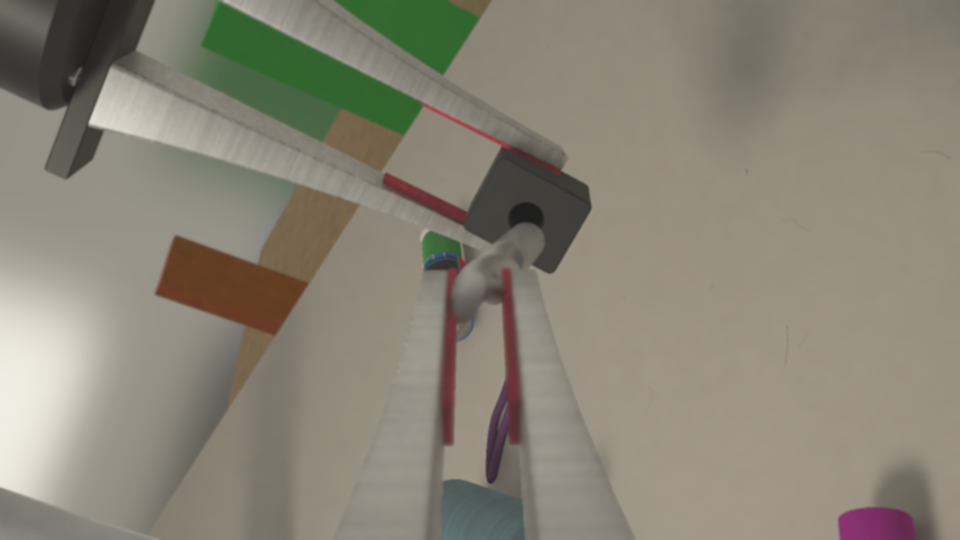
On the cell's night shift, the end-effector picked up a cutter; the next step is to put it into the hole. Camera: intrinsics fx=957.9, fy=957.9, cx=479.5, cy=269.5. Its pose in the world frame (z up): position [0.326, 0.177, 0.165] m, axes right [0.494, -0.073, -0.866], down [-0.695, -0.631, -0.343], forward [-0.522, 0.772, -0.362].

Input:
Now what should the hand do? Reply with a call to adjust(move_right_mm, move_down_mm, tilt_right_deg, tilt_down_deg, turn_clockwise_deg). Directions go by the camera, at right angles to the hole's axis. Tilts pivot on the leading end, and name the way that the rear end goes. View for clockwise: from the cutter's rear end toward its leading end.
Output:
adjust(-0.7, 1.1, 5, 9, 0)
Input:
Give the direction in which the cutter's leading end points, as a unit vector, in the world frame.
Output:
[-0.33, 0.83, -0.44]
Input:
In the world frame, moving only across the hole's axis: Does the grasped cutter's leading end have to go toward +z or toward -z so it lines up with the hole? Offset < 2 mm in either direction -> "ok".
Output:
ok
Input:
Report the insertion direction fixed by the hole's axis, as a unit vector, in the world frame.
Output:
[-0.24, 0.92, -0.30]
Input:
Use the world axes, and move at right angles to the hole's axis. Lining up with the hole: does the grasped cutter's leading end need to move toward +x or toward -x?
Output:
-x
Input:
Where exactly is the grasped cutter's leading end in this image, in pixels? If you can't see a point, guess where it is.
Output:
(526, 240)
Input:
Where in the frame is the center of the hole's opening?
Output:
(526, 219)
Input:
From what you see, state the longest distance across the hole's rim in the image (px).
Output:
36
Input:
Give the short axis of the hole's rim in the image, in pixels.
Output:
35
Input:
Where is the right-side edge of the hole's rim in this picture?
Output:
(544, 220)
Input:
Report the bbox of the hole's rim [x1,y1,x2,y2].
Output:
[508, 202, 544, 237]
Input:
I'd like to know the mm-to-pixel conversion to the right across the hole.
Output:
4.1
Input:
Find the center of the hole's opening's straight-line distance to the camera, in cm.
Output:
23.3 cm
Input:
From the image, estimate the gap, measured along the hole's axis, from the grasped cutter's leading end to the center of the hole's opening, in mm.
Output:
22.1
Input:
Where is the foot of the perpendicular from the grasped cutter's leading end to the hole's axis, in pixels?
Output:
(523, 245)
